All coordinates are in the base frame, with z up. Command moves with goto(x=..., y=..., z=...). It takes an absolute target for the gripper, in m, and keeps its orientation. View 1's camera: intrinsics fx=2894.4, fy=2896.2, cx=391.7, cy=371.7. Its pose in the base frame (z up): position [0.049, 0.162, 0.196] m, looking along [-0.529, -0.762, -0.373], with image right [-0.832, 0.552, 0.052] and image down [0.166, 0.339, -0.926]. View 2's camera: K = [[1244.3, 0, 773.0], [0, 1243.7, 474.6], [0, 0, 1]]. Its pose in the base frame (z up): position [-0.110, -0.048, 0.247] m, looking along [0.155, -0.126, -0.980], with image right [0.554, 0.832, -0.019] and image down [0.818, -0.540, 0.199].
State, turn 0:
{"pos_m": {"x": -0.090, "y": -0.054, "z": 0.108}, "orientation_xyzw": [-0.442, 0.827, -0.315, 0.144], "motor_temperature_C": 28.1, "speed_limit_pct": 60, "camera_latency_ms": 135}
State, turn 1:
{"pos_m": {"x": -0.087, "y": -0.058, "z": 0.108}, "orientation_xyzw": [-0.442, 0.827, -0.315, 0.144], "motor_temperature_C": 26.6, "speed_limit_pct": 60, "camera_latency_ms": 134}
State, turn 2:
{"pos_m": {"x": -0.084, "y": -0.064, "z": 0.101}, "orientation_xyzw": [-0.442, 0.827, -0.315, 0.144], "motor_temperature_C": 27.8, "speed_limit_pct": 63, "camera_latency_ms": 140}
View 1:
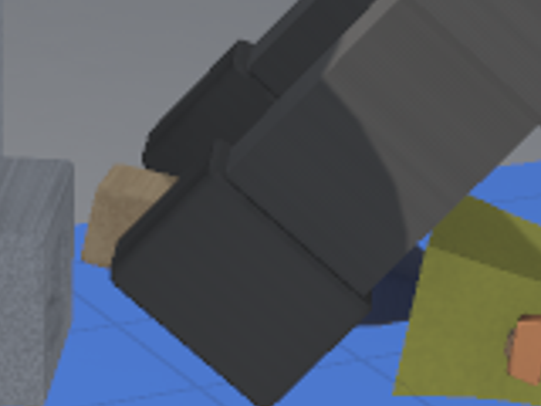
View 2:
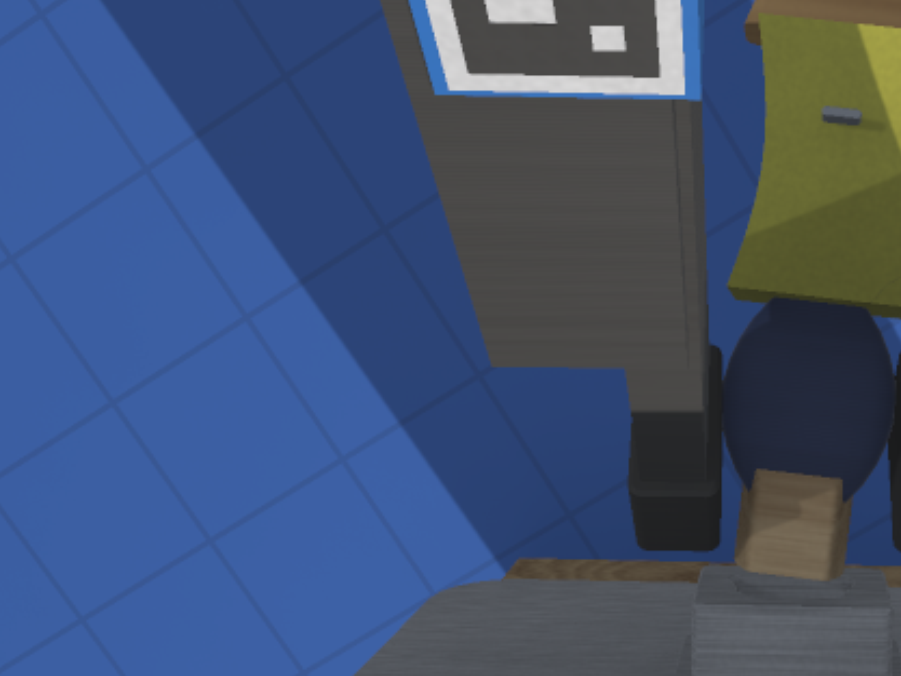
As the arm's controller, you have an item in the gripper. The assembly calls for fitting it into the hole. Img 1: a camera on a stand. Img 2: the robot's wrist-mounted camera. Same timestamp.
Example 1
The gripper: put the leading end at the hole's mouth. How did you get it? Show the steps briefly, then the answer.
Now at {"x": -0.084, "y": -0.064, "z": 0.101}
Move by {"x": 0.003, "y": -0.002, "z": -0.007}
x: -0.084 + 0.003 = -0.081
y: -0.064 - 0.002 = -0.066
z: 0.101 - 0.007 = 0.094
=> goto(x=-0.081, y=-0.066, z=0.094)
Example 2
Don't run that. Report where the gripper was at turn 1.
{"x": -0.087, "y": -0.058, "z": 0.108}
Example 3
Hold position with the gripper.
goto(x=-0.084, y=-0.064, z=0.101)
